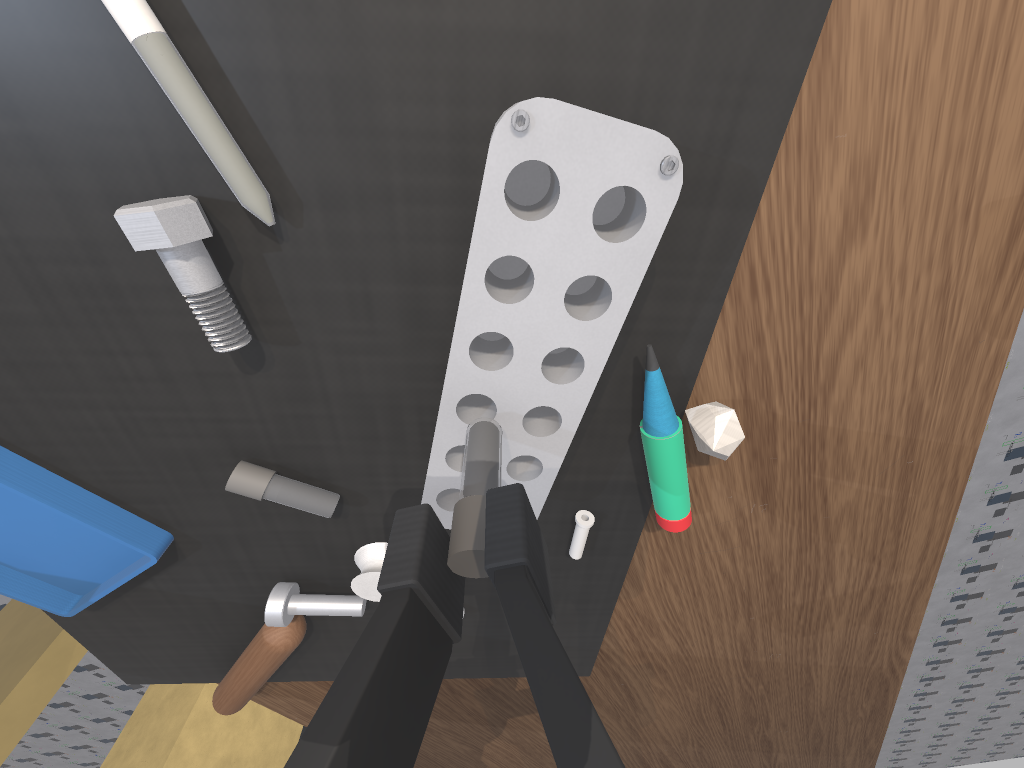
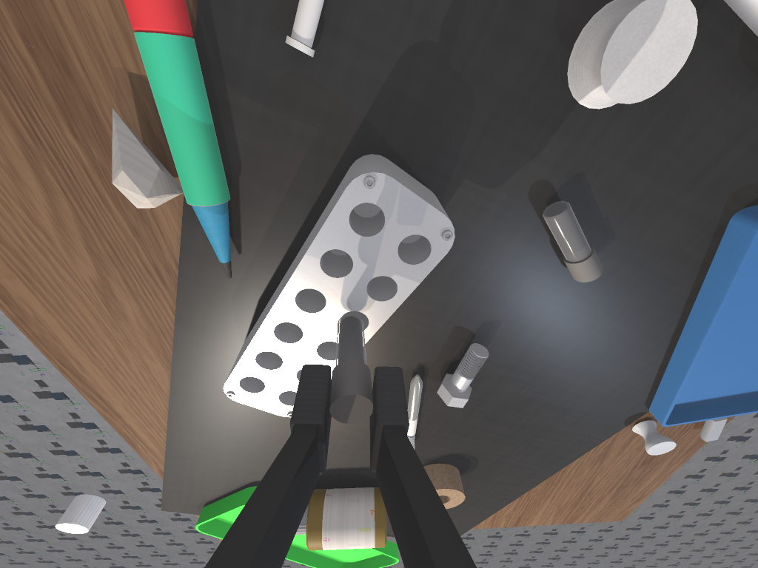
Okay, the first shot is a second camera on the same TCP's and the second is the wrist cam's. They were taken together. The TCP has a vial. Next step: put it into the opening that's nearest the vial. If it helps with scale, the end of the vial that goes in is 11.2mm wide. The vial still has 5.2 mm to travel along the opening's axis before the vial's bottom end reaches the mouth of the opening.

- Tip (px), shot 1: (484, 428)
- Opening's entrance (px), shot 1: (476, 410)
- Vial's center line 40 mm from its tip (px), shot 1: (477, 548)
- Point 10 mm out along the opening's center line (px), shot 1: (475, 430)
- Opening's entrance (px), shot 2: (354, 322)
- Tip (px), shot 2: (350, 323)
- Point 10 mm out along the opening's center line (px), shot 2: (353, 337)
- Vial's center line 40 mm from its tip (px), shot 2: (351, 398)
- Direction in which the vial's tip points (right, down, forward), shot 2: [-0.09, -0.49, 0.87]
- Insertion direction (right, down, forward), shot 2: [-0.03, -0.56, 0.83]
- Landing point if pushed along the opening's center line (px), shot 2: (351, 315)
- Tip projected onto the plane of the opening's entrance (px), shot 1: (485, 418)
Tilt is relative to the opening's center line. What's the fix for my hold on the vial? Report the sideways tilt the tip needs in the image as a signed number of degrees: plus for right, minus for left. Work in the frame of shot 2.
3°
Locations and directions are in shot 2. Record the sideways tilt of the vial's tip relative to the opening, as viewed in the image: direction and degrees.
Left, 3°
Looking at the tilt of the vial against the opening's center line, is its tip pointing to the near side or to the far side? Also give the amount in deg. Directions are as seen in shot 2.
Far side, 5 degrees
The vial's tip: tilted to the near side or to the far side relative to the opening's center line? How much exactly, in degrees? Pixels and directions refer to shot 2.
Far side, 5 degrees
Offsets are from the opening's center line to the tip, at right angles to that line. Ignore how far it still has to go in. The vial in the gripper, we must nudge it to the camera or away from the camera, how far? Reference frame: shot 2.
Away from the camera, 4.0 mm.
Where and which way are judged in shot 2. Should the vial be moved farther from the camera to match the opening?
Yes
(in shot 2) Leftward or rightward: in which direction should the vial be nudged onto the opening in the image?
Rightward
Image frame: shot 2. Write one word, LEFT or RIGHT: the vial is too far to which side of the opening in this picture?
LEFT
